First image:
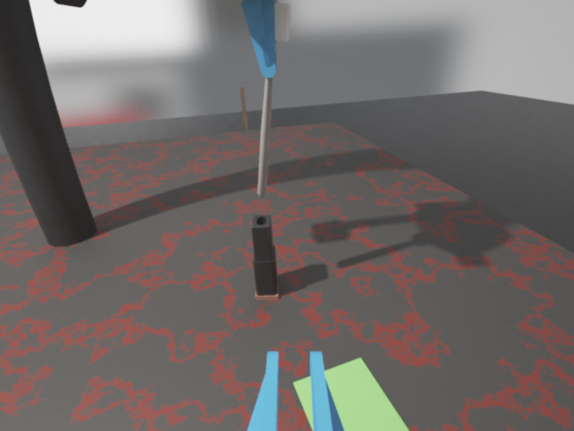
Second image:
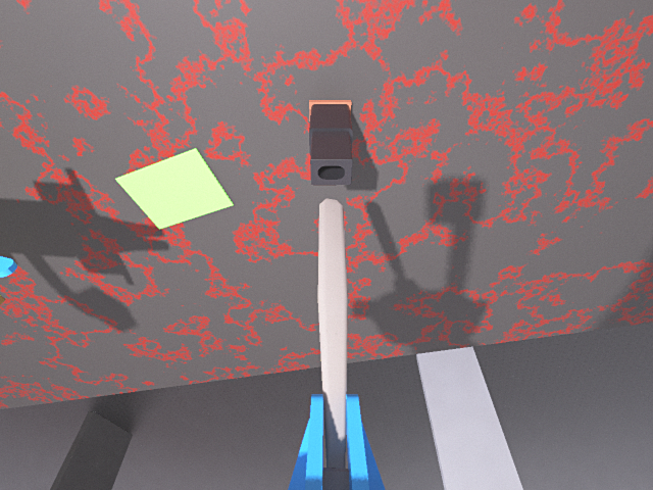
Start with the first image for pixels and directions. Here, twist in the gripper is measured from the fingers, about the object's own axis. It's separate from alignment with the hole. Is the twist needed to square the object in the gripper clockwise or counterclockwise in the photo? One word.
counterclockwise
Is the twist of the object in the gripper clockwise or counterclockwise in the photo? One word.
clockwise
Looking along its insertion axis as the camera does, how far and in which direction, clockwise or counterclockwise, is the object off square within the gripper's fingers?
It's 13° clockwise off square in the fingers.
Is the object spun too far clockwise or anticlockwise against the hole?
clockwise
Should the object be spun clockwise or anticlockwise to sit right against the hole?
anticlockwise
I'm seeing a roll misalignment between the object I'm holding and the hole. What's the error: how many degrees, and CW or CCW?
13° CW
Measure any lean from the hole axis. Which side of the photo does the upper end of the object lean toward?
The right.
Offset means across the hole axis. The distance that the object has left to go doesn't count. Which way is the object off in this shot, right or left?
It's off to the right.
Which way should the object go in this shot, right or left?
It should go left.
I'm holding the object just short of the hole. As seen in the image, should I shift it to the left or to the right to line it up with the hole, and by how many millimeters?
To the left, 2 mm
